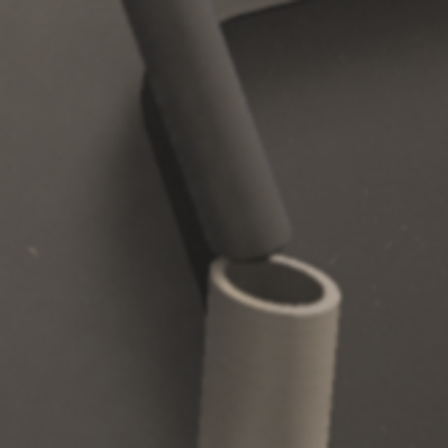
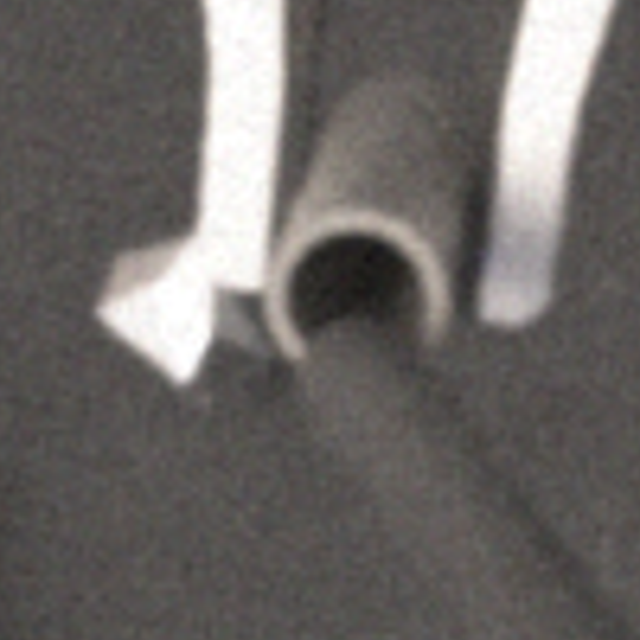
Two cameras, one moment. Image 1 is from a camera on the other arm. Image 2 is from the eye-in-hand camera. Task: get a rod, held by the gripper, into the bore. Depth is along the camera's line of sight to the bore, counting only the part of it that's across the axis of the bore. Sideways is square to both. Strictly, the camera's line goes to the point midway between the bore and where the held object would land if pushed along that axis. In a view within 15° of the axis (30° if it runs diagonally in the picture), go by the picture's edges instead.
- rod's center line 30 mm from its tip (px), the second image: [484, 558]
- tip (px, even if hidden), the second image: [351, 368]
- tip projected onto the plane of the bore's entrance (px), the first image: [253, 259]
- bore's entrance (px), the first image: [273, 281]
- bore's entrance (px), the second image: [355, 299]
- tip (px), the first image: [253, 248]
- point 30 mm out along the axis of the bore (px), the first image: [294, 11]
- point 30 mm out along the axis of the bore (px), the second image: [316, 432]
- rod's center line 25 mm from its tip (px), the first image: [180, 43]
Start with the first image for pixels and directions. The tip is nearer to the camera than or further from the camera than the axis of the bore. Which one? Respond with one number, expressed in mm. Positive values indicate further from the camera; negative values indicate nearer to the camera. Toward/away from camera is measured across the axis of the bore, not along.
4.2
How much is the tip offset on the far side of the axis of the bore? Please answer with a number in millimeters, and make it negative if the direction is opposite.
4.2
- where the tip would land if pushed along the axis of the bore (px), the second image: [352, 363]
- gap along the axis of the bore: 1.3 mm
